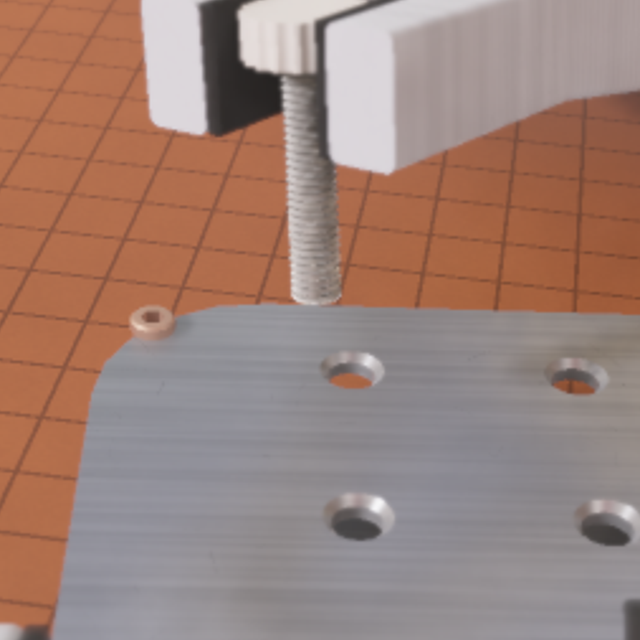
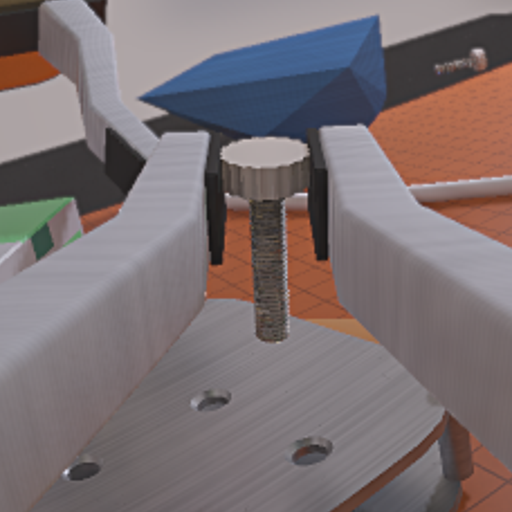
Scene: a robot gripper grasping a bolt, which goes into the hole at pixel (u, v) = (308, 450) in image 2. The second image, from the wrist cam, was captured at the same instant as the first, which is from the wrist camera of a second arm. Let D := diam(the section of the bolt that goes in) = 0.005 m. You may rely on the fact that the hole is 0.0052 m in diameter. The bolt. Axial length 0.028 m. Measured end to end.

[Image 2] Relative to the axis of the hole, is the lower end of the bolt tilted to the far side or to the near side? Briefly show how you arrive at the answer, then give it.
If it were straight, the bolt would be seen about 63° from end-on
It's seen about 57° from end-on
Its back end leans 63 - 57 = 6° to the near side, so its lower end points to the far side
Answer: Far side
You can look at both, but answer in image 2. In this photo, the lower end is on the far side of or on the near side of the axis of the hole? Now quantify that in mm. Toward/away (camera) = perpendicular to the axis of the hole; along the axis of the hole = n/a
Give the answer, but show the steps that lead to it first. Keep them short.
Image 2: lower end at x=272, y=334, hole at x=308, y=450
Image 1: lower end at x=316, y=296, hole at x=351, y=369
Let g be the gap along the axis, d the offset away from image 2's camera, and s the offset to the right in image 2
s ≈ -1.0 mm
In image 2 it looks 17.6 mm out along the axis: 0.81 g + 0.58 d = 17.6
In image 1 it looks 7.0 mm out along the axis: 0.82 g - 0.5 d + 0.29 s = 7.0
Solving: g = 14.8 mm, d = 9.7 mm
Answer: Far side, 9.7 mm
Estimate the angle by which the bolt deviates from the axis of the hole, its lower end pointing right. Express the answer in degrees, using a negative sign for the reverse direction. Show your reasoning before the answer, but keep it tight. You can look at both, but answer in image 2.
Lower end at x=272, y=334
20 mm back along its center line: x=267, y=208
If it were straight, that would be at x=241, y=206
The difference has a component of 24.3 px right
At about 7.45 px/mm, that's 24.3 / 7.45 = 3.3 mm
Its back end leans asin(3.3 / 20) = 9° that way, so its lower end points left
Answer: -9
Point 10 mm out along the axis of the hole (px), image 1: x=356, y=291
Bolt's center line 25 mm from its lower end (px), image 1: x=306, y=42
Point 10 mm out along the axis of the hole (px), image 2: x=294, y=393
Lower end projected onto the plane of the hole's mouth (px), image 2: x=293, y=417
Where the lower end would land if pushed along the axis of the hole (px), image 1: x=311, y=416
